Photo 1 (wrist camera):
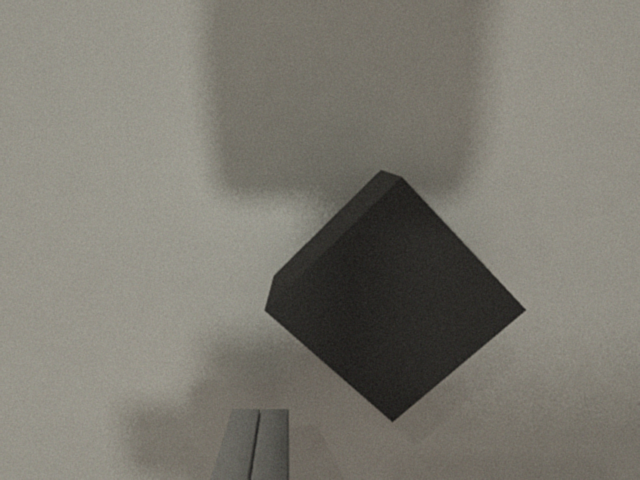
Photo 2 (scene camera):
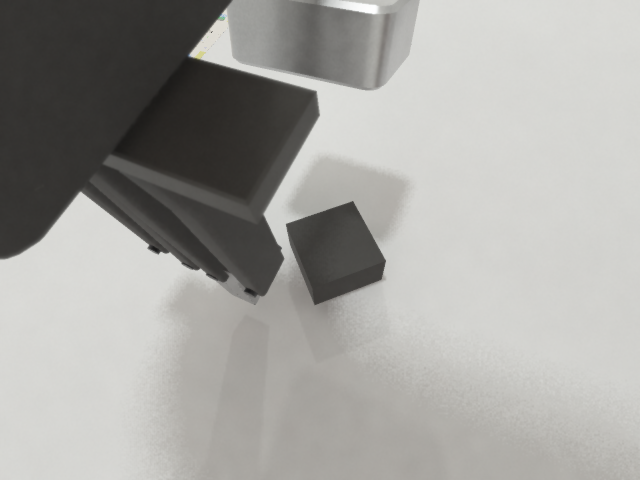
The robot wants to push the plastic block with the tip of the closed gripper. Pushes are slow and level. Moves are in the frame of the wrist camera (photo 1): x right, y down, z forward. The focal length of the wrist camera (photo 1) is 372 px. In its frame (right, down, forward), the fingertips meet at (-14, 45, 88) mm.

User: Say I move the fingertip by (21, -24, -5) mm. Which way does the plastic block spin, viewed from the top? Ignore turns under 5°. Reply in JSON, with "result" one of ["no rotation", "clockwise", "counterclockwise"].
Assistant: {"result": "no rotation"}

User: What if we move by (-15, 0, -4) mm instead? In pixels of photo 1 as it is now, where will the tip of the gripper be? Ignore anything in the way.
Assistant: (192, 437)

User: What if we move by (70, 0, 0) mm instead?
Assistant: (558, 428)

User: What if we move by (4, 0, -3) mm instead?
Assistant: (277, 435)

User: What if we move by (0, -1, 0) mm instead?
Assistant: (261, 426)

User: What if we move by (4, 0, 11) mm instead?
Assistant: (282, 407)
